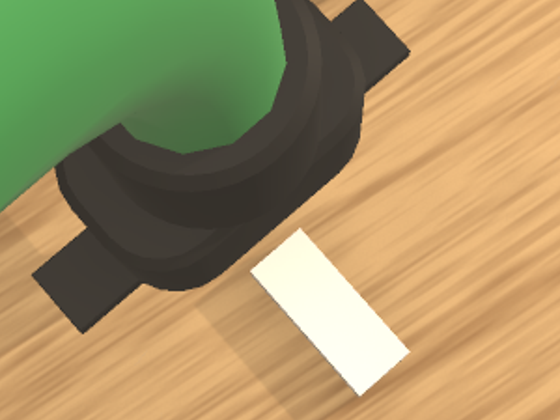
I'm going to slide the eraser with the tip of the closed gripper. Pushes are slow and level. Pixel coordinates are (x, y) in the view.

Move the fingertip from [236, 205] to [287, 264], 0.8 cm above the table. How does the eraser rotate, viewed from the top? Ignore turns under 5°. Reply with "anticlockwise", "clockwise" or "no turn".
no turn
